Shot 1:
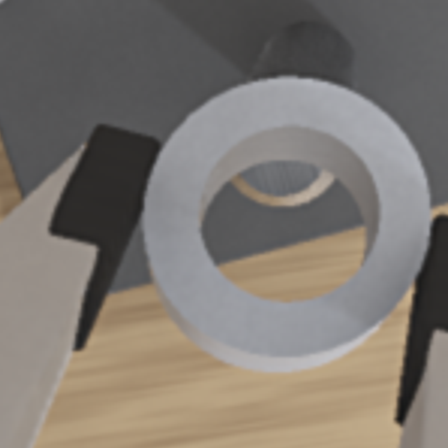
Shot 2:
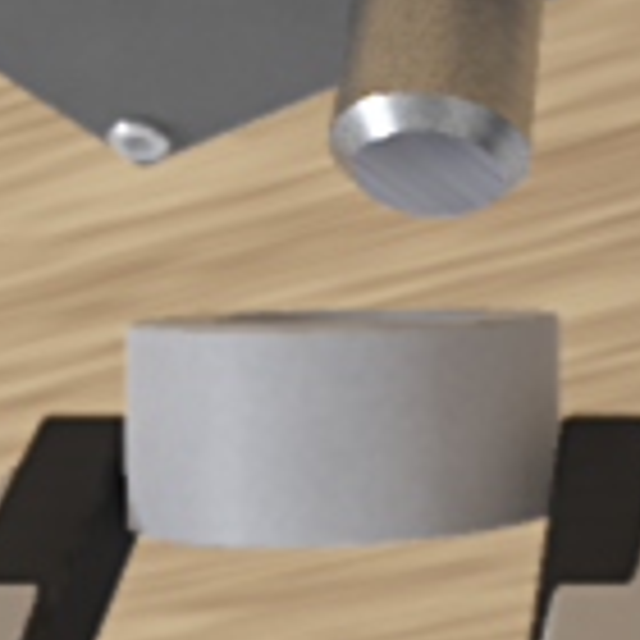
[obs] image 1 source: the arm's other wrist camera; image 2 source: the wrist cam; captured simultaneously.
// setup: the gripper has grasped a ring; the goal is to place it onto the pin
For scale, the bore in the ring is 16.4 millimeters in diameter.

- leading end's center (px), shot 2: x=348, y=316

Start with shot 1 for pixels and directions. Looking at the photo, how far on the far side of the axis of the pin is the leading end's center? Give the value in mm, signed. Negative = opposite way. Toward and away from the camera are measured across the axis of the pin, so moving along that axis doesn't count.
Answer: 4.2
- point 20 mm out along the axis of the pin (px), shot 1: x=258, y=214
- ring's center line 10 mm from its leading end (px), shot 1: x=290, y=216
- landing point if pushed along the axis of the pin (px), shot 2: x=373, y=137
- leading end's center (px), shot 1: x=283, y=238

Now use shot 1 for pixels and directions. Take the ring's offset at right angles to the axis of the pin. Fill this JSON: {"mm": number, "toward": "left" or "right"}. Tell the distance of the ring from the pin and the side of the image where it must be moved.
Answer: {"mm": 3.0, "toward": "left"}
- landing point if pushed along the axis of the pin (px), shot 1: x=295, y=194
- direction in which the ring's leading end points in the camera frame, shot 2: [-0.01, -1.00, 0.02]

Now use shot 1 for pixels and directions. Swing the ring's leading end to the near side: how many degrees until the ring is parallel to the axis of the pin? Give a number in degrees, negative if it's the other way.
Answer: 33.5

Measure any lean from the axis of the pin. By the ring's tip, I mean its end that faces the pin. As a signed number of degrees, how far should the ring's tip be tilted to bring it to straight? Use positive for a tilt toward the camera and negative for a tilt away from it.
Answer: +33.5°
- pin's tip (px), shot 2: x=427, y=174
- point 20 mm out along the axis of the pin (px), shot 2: x=395, y=440
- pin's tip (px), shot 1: x=280, y=152

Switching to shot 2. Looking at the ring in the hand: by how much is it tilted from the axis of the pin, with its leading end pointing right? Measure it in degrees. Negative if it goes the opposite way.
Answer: -7.7
